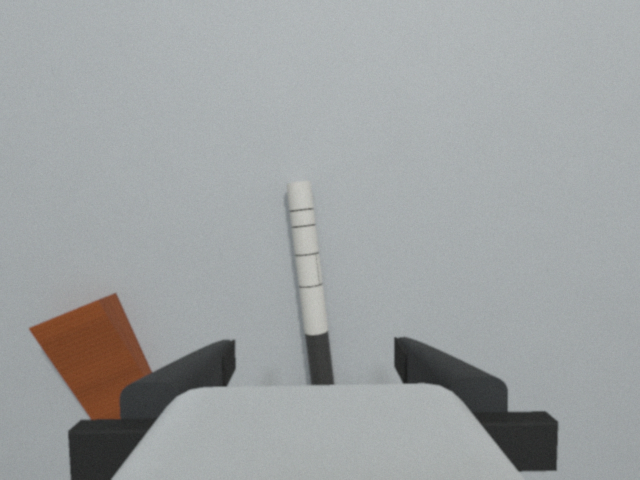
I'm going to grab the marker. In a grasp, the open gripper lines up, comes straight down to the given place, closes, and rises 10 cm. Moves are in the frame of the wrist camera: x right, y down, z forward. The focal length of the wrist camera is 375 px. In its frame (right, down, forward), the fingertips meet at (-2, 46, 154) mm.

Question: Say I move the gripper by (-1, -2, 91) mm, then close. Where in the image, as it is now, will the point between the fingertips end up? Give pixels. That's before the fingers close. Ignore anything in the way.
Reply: (315, 308)

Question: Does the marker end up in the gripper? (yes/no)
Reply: no
